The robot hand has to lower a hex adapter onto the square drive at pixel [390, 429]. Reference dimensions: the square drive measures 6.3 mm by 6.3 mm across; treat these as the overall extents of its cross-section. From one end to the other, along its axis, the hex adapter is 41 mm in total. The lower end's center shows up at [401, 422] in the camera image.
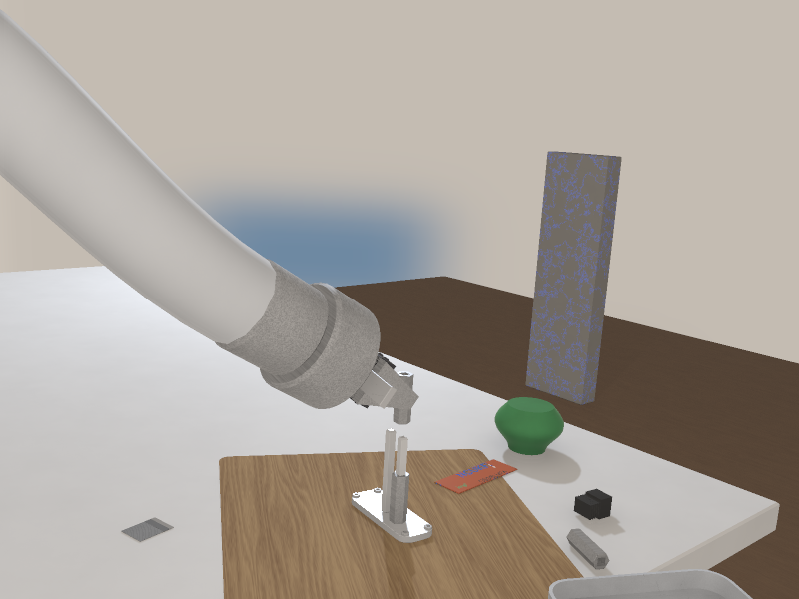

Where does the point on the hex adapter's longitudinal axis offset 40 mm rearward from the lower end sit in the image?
[404, 374]
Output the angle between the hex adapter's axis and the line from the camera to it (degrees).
69.8°
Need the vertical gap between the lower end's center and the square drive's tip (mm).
6.8 mm
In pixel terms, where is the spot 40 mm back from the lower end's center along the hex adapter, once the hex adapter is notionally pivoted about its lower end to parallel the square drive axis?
[404, 374]
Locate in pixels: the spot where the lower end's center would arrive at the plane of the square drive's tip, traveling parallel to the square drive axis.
[401, 429]
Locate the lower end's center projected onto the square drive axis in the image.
[391, 422]
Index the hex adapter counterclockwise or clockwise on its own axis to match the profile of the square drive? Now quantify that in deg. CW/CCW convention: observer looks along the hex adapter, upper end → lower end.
Hard to tell from this view: probably between 11.0° clockwise and 17.0° counterclockwise. A closer look or another angle would help.
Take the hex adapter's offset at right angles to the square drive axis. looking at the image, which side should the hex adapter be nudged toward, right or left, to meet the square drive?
left
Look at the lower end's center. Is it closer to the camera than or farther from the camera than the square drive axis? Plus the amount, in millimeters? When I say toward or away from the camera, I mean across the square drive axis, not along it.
Can't tell exactly from this view: somewhere between 1.0 mm closer and 9.0 mm farther. A closer look or another angle would help.
